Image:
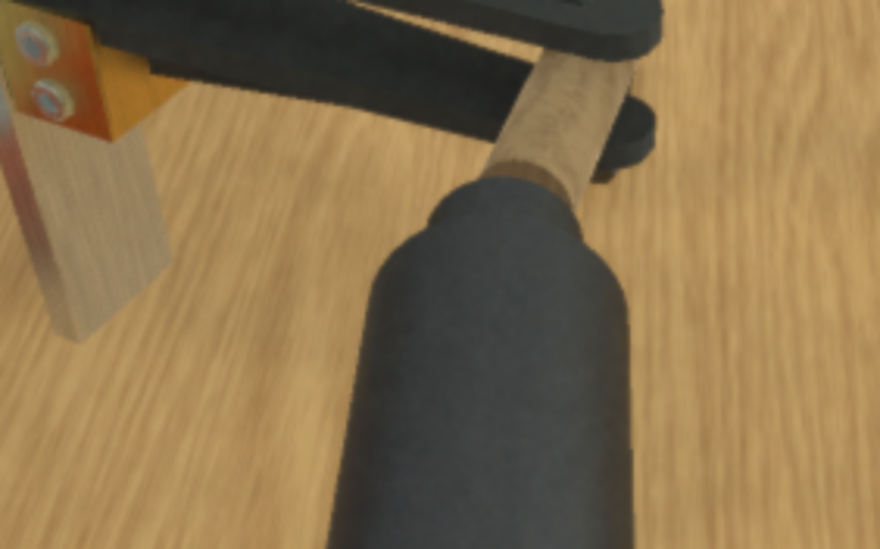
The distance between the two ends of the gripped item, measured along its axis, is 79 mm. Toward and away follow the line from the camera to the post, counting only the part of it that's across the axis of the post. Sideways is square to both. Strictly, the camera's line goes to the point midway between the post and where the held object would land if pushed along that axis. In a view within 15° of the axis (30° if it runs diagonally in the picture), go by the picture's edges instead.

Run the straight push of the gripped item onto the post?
Not yet. Tilt the gripped item's tail end 12 degrees left and 6 degrees away from the camera, pivoting on its leading end. Then push it straight on.
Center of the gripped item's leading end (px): (504, 243)
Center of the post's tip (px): (523, 205)
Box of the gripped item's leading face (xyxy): [425, 174, 583, 307]
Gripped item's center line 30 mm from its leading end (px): (490, 449)
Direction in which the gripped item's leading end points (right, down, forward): [-0.01, -0.74, 0.67]
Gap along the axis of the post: 6.8 mm
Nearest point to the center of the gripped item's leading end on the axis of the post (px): (505, 243)
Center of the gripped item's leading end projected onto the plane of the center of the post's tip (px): (522, 204)
